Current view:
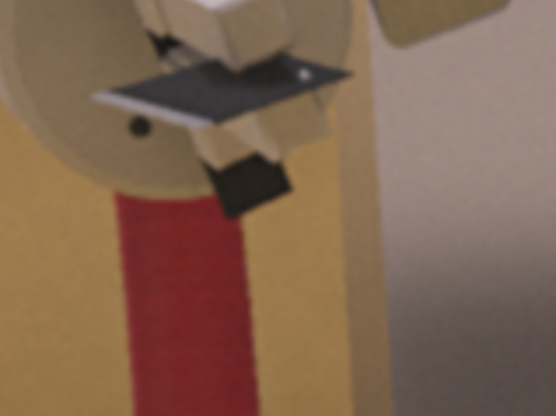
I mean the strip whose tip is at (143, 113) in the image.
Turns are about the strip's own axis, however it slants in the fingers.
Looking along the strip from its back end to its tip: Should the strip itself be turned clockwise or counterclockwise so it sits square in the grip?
clockwise
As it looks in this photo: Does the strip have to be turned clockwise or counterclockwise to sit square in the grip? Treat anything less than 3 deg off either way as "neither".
counterclockwise
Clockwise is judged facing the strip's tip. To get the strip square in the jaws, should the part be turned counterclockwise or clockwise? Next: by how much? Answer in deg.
counterclockwise, 23 deg
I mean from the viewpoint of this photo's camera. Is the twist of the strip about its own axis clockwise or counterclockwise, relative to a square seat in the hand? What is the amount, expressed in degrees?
clockwise, 23 deg
